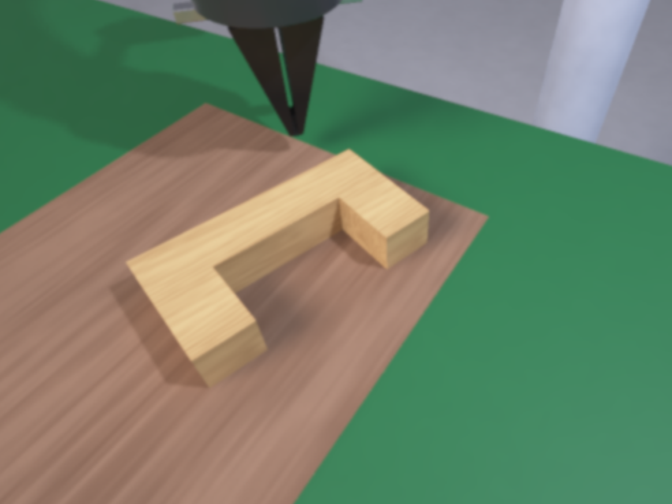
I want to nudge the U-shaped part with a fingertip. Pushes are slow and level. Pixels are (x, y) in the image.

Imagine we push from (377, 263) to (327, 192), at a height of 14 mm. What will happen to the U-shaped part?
It slides, and turns counterclockwise by about 20° (seen from above).
